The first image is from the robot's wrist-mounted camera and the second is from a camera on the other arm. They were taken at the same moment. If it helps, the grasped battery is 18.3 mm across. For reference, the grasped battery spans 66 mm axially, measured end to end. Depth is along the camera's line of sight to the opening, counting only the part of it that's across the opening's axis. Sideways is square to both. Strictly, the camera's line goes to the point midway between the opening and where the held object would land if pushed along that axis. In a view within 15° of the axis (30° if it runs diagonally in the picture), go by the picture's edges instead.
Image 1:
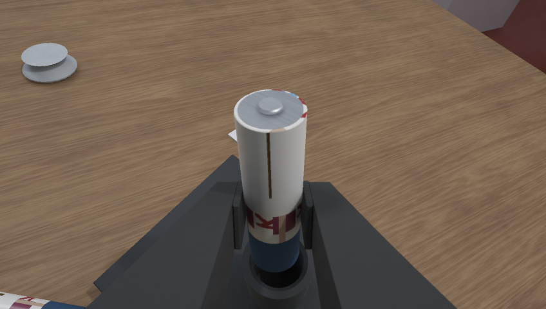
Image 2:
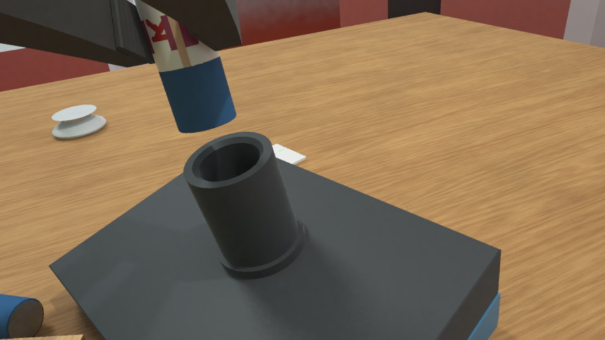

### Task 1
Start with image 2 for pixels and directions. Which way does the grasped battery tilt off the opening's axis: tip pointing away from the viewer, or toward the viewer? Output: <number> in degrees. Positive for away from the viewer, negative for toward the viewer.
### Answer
-13

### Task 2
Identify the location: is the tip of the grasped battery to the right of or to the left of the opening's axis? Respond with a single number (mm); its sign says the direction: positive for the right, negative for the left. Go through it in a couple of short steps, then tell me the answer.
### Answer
Tip at (208, 123), opening at (227, 157)
Gap along the axis ≈ 14.0 mm
Pushed straight in, it lands at (222, 159)
Its miss has a component of 4.9 px to the left
Scale that way ≈ 3.08 px/mm
Offset = 4.9 / 3.08 = 1.6 mm
=> -1.6

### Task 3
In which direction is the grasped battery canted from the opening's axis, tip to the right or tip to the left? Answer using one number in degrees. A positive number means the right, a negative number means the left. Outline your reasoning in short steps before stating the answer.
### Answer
Tip at (208, 123)
30 mm back along its center line: (177, 23)
If it were straight, that would be at (169, 29)
The difference has a component of 9.4 px to the right
At about 3.67 px/mm, that's 9.4 / 3.67 = 2.6 mm
Its rear end leans asin(2.6 / 30) = 5° that way, so its tip points to the left
=> -5
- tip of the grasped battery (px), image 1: (274, 250)
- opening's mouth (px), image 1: (278, 260)
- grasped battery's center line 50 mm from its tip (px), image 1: (271, 152)
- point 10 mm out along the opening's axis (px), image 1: (278, 252)
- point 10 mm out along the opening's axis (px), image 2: (217, 132)
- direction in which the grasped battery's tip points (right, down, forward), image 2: [0.21, 0.90, 0.38]
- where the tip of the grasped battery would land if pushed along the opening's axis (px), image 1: (274, 261)
